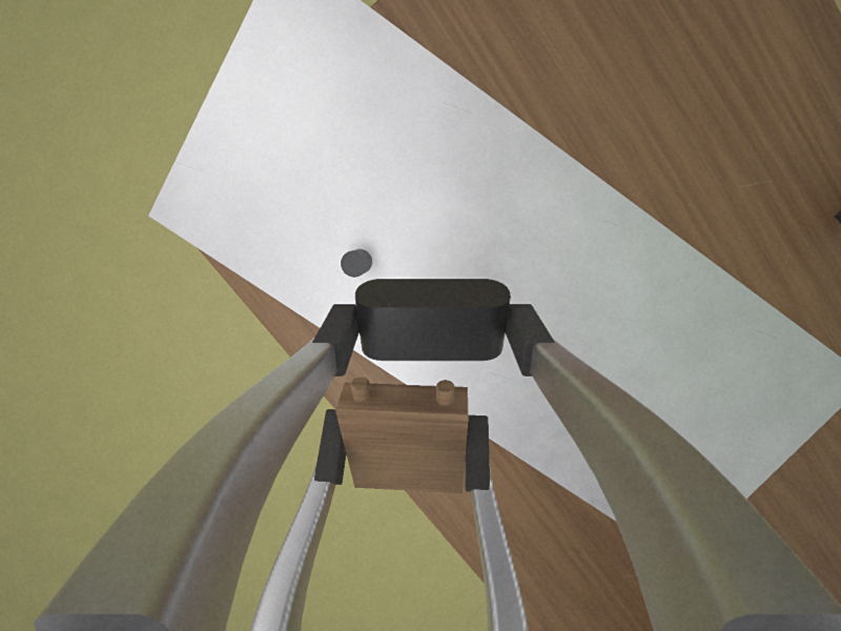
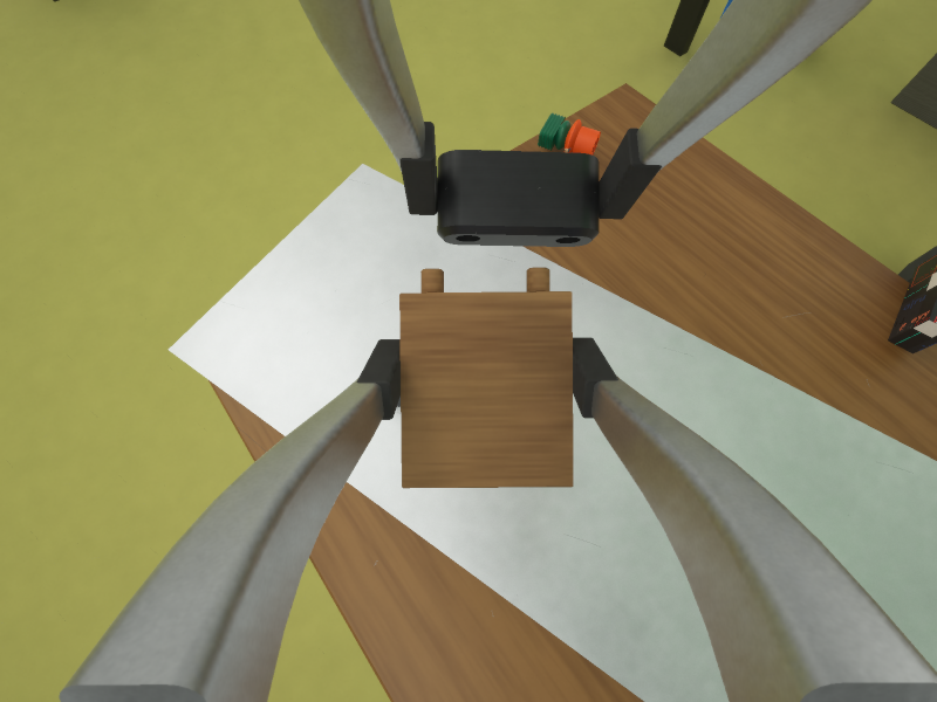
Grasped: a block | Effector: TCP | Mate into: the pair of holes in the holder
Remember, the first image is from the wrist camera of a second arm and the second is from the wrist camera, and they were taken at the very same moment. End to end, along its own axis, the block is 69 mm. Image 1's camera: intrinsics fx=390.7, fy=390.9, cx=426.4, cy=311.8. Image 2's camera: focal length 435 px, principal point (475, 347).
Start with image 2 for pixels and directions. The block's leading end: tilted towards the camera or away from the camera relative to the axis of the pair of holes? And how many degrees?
Towards, 1.5 degrees
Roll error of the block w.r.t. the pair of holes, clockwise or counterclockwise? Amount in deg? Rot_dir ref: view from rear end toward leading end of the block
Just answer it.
Counterclockwise, 3.6 degrees
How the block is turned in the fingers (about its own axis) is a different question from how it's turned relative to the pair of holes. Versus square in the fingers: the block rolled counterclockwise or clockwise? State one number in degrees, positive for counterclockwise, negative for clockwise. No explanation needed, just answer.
0.0
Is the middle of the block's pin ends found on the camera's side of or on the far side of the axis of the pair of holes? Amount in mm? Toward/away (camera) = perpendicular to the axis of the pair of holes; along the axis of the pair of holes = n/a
Camera's side, 8 mm
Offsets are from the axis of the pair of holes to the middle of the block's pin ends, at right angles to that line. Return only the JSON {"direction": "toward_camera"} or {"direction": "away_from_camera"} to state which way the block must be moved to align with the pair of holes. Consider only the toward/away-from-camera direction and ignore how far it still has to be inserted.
{"direction": "away_from_camera"}
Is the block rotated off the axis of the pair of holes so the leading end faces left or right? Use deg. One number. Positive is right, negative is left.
-0.7
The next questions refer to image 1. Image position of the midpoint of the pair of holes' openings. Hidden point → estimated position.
(431, 351)
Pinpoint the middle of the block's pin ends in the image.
(402, 384)
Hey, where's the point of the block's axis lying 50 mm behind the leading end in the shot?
(407, 455)
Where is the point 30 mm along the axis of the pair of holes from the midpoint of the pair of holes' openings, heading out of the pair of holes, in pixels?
(431, 402)
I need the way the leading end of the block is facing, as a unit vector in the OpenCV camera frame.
[-0.02, -0.79, -0.61]
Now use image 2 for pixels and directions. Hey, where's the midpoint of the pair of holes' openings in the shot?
(518, 239)
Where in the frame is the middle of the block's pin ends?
(485, 269)
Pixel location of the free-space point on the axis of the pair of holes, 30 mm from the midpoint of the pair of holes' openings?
(518, 326)
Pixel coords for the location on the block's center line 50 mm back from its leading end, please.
(486, 422)
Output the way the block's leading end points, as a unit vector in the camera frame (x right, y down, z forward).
[-0.01, -1.00, -0.01]
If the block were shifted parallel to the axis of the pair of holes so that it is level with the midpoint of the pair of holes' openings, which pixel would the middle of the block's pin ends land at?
(485, 233)
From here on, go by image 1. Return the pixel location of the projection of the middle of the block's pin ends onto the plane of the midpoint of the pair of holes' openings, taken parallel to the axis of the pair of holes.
(401, 362)
